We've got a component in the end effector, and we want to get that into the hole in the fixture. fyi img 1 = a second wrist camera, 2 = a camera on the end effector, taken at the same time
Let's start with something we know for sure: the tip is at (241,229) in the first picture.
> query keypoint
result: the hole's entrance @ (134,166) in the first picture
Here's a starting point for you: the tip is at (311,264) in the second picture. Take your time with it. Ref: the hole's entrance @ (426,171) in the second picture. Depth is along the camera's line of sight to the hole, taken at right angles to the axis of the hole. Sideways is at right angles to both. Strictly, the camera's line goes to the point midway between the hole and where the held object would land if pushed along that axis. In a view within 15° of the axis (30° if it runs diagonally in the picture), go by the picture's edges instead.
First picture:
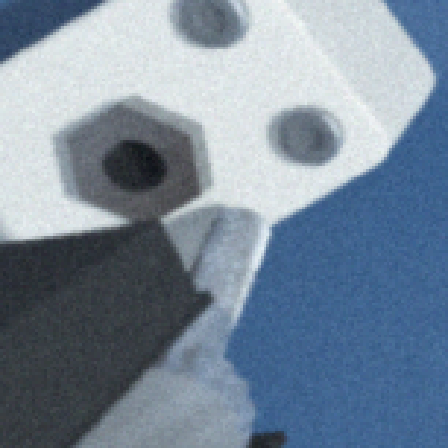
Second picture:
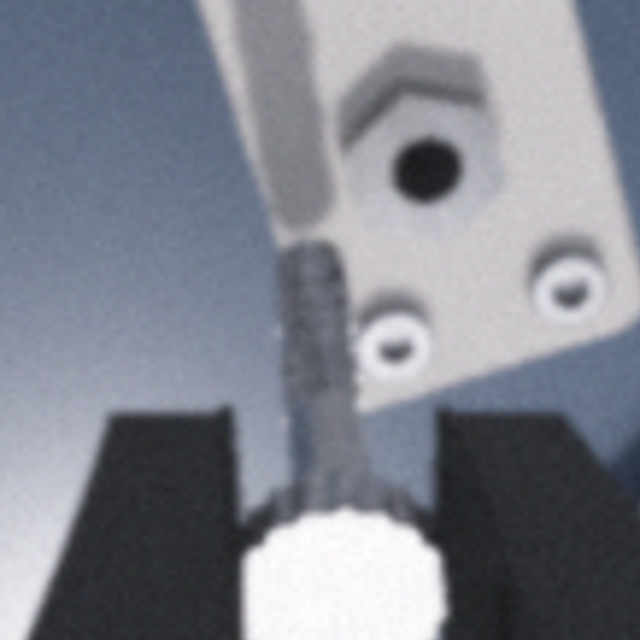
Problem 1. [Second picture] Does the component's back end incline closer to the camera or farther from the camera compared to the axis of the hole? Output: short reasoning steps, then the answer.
Tip at (311,264)
30 mm back along its center line: (336,542)
If it were straight, that would be at (387,501)
The difference has a component of 23.2 px farther from the camera
At about 14.3 px/mm, that's 23.2 / 14.3 = 1.6 mm
Its back end leans asin(1.6 / 30) = 3° that way, so its tip points closer to the camera
=> farther

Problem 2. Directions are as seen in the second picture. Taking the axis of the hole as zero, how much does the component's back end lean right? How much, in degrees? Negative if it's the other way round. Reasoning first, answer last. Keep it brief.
Tip at (311,264)
30 mm back along its center line: (336,542)
If it were straight, that would be at (387,501)
The difference has a component of 63.2 px left
At about 17.15 px/mm, that's 63.2 / 17.15 = 3.7 mm
Its back end leans asin(3.7 / 30) = 7° that way, so its tip points right
=> -7

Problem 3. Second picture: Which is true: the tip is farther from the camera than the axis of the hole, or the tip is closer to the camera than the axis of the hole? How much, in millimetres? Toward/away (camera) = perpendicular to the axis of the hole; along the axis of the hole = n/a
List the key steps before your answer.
The second picture: tip at (311,264), hole at (426,171)
The first picture: tip at (241,229), hole at (134,166)
Let g be the gap along the axis, d the offset away from the second picture's camera, and s the offset to the right in the second picture
s ≈ -9.6 mm
In the second picture it looks 2.7 mm out along the axis: 0.47 g + 0.88 d + 0.05 s = 2.7
In the first picture it looks -2.3 mm out along the axis: 0.47 g - 0.88 d - 0.05 s = -2.3
Solving: g = 0.4 mm, d = 3.4 mm
=> 3.4 mm farther

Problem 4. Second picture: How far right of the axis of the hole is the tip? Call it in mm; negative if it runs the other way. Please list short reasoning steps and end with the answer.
Tip at (311,264), hole at (426,171)
Gap along the axis ≈ 0.5 mm
Pushed straight in, it lands at (310,261)
Its miss has a component of 141.5 px left
Scale that way ≈ 14.67 px/mm
Offset = 141.5 / 14.67 = 9.6 mm
=> -9.6
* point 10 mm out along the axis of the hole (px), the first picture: (86,204)
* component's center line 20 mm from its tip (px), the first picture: (194,335)
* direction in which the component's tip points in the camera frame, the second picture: [0.00, -0.52, 0.85]
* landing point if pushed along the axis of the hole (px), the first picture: (243,228)
